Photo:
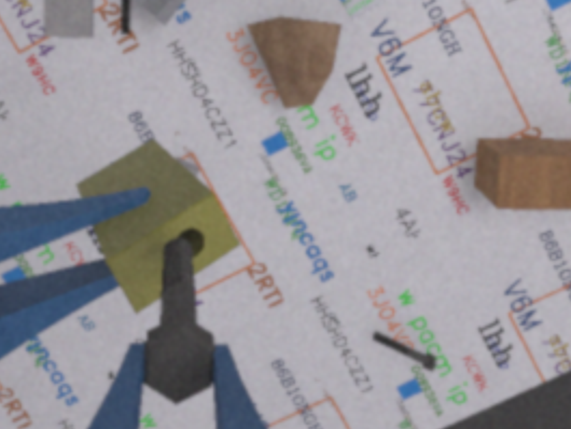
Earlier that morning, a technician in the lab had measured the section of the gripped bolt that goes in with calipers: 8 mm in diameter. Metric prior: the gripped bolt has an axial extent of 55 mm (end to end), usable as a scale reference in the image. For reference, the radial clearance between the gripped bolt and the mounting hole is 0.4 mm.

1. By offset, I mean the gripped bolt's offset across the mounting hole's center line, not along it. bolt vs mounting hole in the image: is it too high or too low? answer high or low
high
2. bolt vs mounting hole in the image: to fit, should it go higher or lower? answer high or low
low
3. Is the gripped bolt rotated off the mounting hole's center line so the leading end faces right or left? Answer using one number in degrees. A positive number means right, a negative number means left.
15
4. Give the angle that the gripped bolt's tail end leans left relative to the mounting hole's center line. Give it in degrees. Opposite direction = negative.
15
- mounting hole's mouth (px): [190, 243]
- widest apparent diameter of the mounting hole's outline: 32 px
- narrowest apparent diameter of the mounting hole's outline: 28 px
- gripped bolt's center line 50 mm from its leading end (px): [179, 353]
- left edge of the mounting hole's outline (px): [175, 245]
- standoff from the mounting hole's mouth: 11.0 mm
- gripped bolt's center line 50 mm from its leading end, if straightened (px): [246, 350]
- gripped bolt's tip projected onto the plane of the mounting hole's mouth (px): [167, 237]
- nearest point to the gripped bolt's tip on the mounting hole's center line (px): [201, 258]
